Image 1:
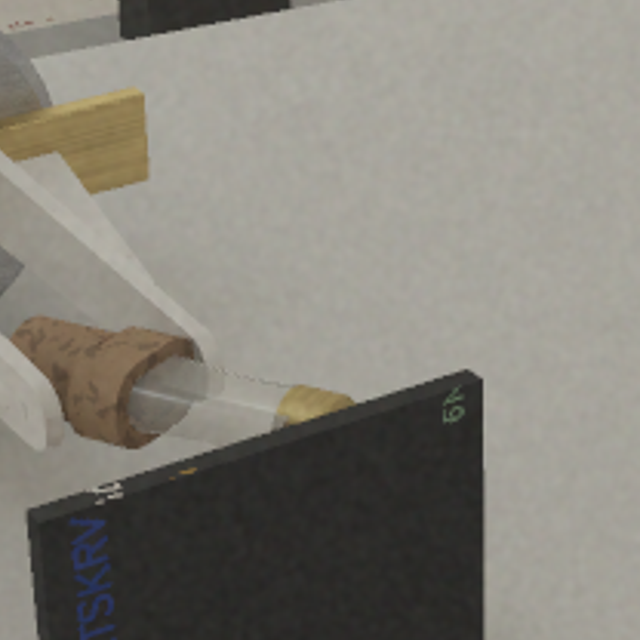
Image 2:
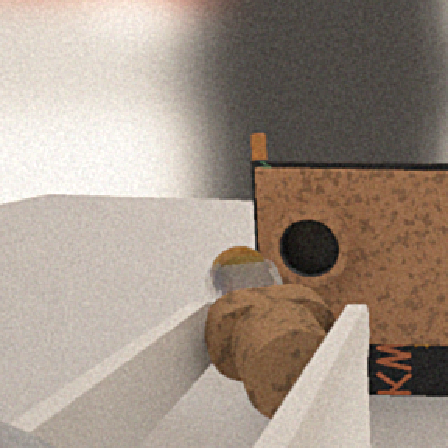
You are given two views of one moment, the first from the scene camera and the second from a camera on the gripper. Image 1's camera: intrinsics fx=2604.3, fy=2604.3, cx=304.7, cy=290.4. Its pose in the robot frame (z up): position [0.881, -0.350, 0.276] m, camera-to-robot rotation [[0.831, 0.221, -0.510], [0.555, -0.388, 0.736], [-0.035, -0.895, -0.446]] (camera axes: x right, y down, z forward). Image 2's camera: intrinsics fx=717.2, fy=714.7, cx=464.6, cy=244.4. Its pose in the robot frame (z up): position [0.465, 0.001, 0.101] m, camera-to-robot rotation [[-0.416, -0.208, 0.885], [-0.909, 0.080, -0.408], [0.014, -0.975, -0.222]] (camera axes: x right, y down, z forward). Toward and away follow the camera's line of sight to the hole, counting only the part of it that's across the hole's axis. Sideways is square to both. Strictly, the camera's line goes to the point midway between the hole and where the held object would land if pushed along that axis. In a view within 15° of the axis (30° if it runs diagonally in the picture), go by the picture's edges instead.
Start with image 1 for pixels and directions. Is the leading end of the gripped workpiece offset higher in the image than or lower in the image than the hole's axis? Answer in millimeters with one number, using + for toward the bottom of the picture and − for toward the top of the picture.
-9.5
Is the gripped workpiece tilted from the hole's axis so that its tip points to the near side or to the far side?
Far side
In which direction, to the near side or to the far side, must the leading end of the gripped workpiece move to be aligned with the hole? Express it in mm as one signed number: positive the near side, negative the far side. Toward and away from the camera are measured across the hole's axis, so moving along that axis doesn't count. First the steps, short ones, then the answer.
Image 1: tip at [339, 436], hole at [332, 502]
Image 2: tip at [238, 272], hole at [309, 248]
Let g be the gap along the axis, d the offset away from image 1's camera, and s the offset downward in image 1
s ≈ -9.5 mm
In image 1 it looks 6.4 mm out along the axis: 0.67 g - 0.74 d - 0.01 s = 6.4
In image 2 it looks 17.4 mm out along the axis: 0.32 g + 0.94 d - 0.08 s = 17.4
Solving: g = 21.0 mm, d = 10.5 mm
Answer: 10.5
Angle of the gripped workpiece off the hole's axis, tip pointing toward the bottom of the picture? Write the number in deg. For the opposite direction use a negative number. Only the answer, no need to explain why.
-22
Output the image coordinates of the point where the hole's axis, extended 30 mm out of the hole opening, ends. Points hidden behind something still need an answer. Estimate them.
[244, 428]
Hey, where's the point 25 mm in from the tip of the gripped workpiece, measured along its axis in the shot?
[222, 408]
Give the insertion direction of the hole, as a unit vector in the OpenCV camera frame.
[0.51, 0.37, -0.78]
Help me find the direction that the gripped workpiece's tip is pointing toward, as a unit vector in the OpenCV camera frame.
[0.84, 0.17, -0.52]
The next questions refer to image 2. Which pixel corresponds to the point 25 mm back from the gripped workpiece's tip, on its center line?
[255, 301]
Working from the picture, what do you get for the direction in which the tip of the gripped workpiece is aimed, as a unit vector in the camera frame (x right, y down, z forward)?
[-0.43, -0.25, 0.87]
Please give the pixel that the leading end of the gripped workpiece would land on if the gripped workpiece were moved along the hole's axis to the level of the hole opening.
[262, 253]
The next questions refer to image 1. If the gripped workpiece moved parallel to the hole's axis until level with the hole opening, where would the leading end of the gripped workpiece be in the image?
[404, 488]
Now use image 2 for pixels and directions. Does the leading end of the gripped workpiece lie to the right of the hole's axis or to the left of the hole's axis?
Left
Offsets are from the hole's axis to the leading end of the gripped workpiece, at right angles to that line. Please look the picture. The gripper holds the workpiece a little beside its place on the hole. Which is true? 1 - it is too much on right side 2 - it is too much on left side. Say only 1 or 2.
2
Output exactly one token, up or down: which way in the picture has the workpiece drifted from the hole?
down
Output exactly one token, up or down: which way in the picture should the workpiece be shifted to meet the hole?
up
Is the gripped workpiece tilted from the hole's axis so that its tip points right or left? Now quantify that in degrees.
Left, 27°
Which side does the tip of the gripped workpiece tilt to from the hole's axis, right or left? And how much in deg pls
Left, 27°
